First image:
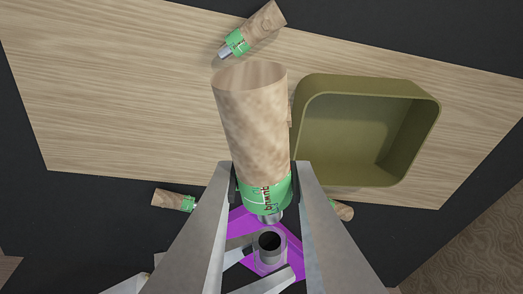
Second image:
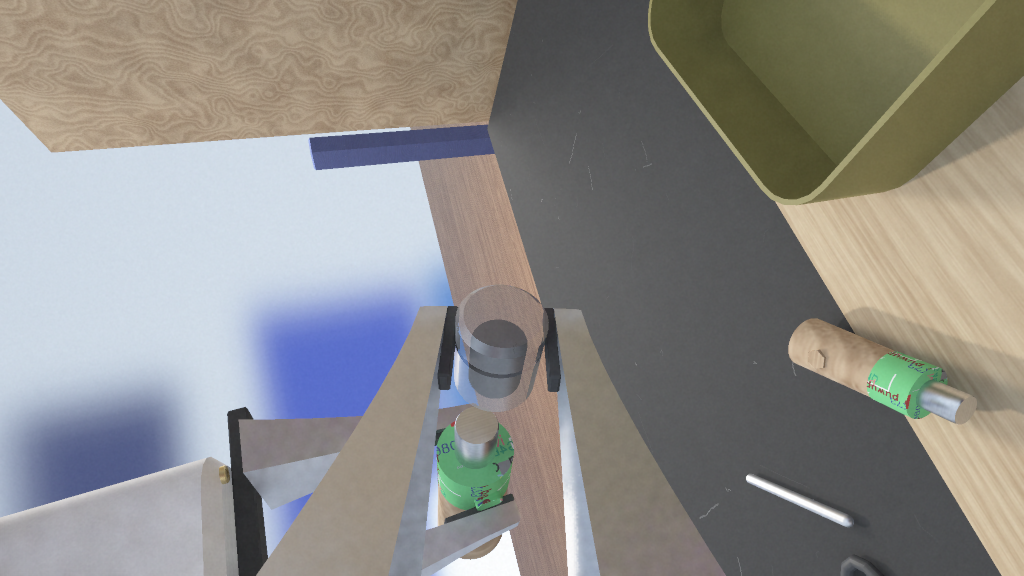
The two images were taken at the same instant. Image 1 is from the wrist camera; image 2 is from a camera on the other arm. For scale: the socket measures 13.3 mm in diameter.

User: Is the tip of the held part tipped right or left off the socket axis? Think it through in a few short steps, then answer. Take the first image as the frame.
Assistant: Tip at (270, 214)
50 mm back along its center line: (257, 133)
If it were straight, that would be at (268, 131)
The difference has a component of 10.7 px left
At about 2.53 px/mm, that's 10.7 / 2.53 = 4.2 mm
Its back end leans asin(4.2 / 50) = 5° that way, so its tip points right
Answer: right

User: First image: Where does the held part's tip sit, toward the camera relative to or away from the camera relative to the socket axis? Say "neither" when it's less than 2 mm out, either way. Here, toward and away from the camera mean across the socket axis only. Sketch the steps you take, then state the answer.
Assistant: The first image: tip at (270, 214), socket at (269, 240)
The second image: tip at (476, 424), socket at (494, 375)
Let g be the gap along the axis, d the offset away from the first image's camera, and s the offset to the right in the first image
s ≈ 0.6 mm
In the first image it looks 12.5 mm out along the axis: 0.56 g + 0.83 d = 12.5
In the second image it looks 14.9 mm out along the axis: 0.52 g - 0.4 d - 0.75 s = 14.9
Solving: g = 27.1 mm, d = -3.2 mm
Answer: toward

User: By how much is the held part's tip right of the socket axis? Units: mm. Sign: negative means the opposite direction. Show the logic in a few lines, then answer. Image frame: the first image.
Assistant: Tip at (270, 214), socket at (269, 240)
Gap along the axis ≈ 26.8 mm
Pushed straight in, it lands at (270, 245)
Its miss has a component of 1.0 px right
Scale that way ≈ 1.74 px/mm
Offset = 1.0 / 1.74 = 0.6 mm
Answer: 0.6

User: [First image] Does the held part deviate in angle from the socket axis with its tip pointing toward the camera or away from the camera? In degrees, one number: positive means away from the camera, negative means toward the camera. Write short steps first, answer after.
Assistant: If it were straight, the held part would be seen about 40° from end-on
It's seen about 39° from end-on
Its back end leans 40 - 39 = 1° toward the camera, so its tip points away from the camera
Answer: 1
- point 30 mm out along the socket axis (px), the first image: (268, 205)
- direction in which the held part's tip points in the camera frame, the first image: [0.12, 0.80, 0.59]
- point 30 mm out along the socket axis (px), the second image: (487, 428)
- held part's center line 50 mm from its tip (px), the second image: (472, 497)
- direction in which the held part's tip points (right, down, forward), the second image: [0.08, -0.71, -0.70]
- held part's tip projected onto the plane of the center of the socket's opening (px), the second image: (482, 376)

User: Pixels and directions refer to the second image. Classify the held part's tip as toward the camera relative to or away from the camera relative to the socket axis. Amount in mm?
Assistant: toward, 0.9 mm

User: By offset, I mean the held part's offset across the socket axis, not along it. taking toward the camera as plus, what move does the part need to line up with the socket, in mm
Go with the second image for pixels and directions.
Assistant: -0.9 mm

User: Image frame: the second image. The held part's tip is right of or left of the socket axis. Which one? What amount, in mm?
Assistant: left, 3.1 mm

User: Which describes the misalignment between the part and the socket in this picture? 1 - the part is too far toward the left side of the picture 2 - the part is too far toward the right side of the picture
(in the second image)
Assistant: 1
